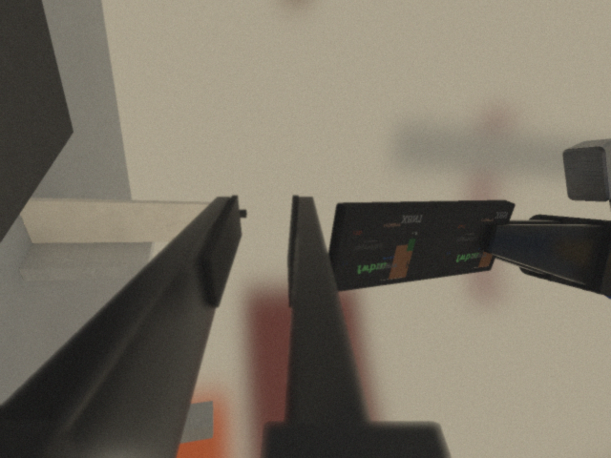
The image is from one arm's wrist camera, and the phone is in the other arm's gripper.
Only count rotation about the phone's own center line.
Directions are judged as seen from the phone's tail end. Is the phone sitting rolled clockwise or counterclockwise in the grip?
Counterclockwise
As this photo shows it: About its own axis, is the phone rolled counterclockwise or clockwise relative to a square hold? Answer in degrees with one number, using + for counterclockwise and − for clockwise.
-16
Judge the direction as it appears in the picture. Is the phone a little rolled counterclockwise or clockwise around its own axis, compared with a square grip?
Clockwise
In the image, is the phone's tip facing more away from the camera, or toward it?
Toward
